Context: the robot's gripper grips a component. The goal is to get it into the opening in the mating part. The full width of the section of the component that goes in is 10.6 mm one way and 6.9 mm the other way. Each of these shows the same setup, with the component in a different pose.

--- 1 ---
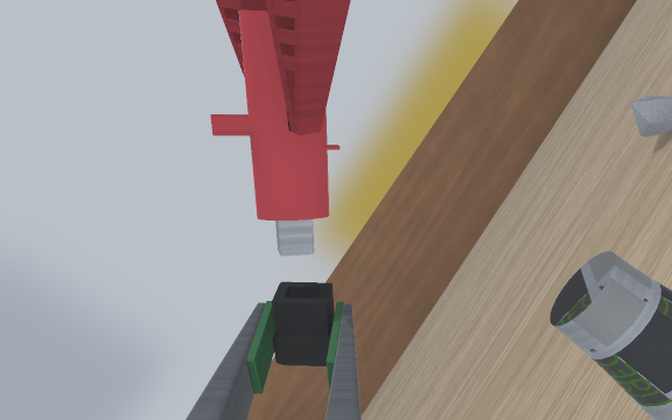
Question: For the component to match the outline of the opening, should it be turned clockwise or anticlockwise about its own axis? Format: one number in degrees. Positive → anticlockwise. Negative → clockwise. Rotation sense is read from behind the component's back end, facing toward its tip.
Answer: -19

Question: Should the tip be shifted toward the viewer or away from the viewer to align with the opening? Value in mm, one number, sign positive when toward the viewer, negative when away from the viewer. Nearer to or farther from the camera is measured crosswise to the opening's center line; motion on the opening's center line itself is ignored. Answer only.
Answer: 6.5

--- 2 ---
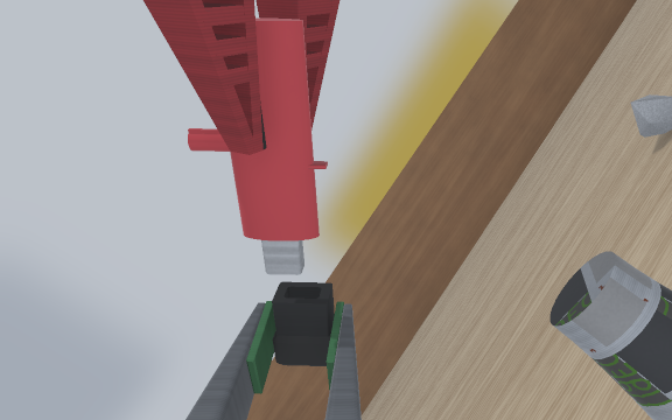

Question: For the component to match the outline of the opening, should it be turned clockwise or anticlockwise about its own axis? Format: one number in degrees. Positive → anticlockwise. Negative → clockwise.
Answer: -1

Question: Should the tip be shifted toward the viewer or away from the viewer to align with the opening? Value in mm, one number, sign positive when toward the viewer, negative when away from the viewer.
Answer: -3.4

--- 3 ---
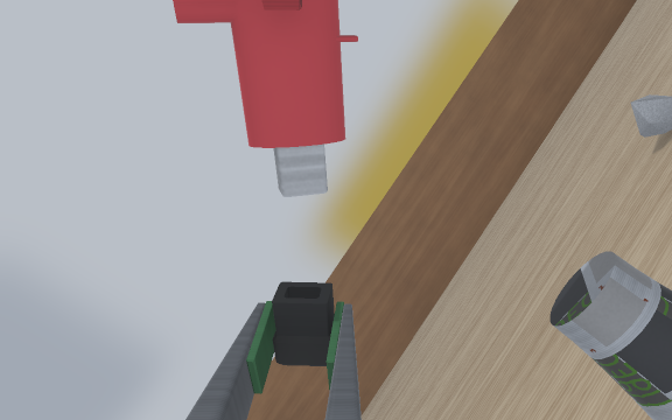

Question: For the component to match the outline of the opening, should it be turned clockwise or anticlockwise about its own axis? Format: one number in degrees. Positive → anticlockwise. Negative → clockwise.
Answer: -21

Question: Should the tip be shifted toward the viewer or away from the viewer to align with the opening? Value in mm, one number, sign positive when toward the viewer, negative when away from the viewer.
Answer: -25.5

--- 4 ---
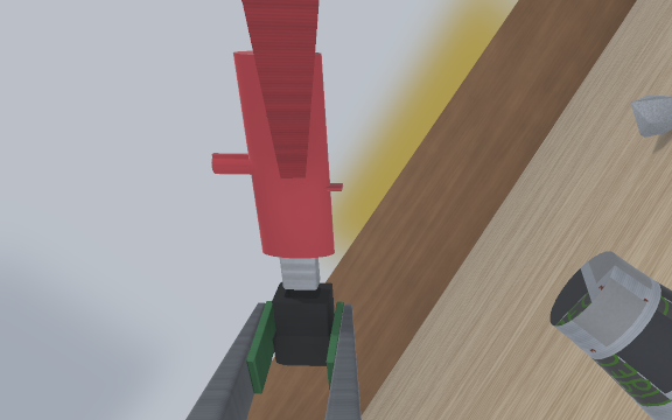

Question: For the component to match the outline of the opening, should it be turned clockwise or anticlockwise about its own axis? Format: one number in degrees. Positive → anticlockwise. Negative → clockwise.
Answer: 0

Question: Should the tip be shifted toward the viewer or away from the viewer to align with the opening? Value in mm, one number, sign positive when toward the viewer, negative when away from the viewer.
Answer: 0.0

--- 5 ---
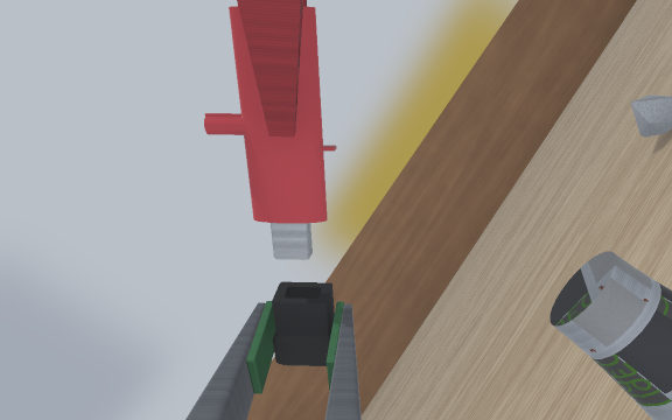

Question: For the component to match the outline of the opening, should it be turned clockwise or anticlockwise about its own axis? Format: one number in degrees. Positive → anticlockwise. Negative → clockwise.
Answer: 1

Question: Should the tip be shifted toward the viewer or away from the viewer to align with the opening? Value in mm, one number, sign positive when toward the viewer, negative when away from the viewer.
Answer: 0.4

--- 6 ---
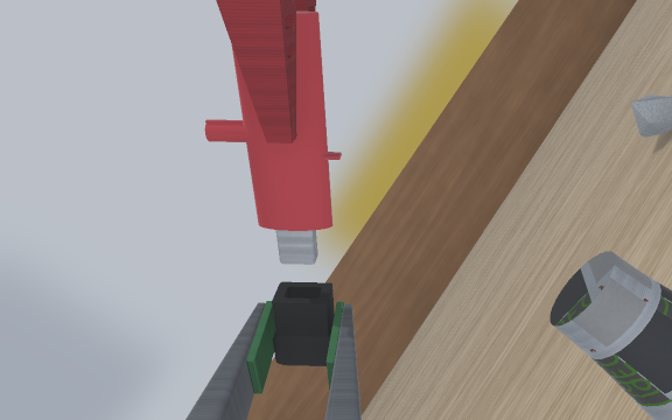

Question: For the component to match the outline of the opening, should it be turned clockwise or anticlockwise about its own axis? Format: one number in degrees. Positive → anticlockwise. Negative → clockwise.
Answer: 0

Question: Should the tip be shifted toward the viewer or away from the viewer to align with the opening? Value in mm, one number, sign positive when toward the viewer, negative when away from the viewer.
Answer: 0.0

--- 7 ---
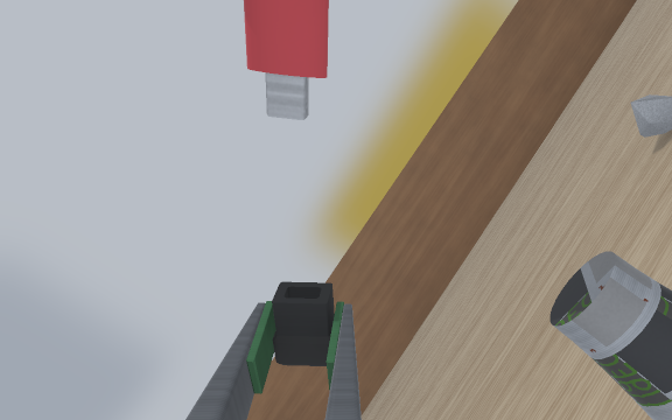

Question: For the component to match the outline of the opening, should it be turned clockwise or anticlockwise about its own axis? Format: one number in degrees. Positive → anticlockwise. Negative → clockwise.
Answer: 1

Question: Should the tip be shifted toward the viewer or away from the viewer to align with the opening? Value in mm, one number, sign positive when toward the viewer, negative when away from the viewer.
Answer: 13.0
